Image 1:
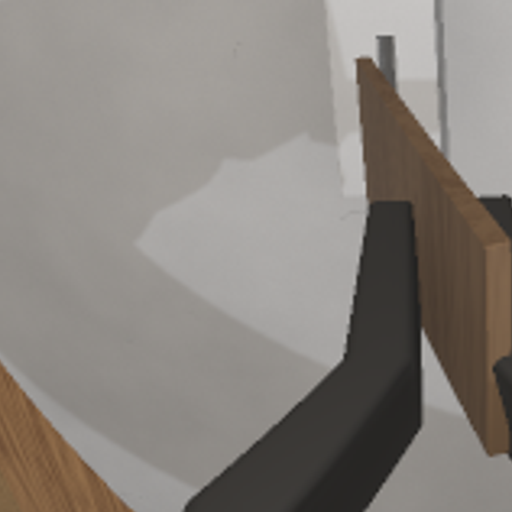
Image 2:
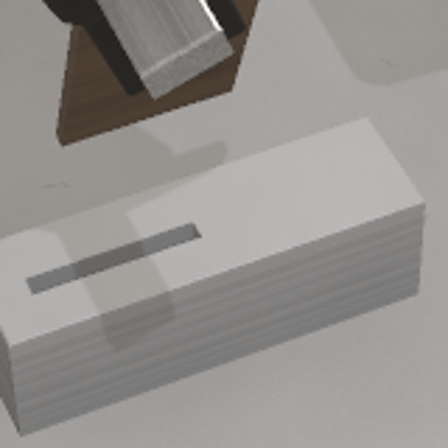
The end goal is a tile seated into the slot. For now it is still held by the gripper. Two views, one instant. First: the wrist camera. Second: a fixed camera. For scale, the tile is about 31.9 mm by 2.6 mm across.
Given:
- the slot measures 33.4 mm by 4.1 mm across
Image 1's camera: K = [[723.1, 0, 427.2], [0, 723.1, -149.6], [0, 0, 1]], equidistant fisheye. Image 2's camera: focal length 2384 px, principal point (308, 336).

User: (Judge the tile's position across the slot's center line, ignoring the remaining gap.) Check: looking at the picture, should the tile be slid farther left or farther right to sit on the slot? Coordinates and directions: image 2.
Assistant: Farther left

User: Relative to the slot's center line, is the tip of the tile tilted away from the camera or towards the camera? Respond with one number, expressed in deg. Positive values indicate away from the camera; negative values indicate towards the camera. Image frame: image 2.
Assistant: 20

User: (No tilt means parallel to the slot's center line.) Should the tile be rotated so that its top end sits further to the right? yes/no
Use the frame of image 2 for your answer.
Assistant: no

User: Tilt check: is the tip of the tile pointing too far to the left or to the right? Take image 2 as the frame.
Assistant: left
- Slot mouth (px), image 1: (390, 104)
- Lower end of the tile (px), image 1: (368, 139)
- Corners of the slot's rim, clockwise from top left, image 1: (376, 35), (394, 35), (403, 168), (385, 168)
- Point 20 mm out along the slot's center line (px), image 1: (377, 140)
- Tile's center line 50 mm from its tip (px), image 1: (457, 294)
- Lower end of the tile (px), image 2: (144, 112)
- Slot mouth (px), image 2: (114, 257)
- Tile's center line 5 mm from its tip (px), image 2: (147, 100)
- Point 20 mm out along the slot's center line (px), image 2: (108, 183)
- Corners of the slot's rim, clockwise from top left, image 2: (24, 279), (193, 221), (202, 237), (32, 294)
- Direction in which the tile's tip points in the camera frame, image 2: [-0.16, 0.35, 0.92]
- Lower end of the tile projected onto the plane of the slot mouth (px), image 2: (152, 249)
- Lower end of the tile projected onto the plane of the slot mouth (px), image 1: (392, 75)

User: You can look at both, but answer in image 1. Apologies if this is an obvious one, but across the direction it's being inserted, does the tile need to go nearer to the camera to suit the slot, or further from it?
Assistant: further
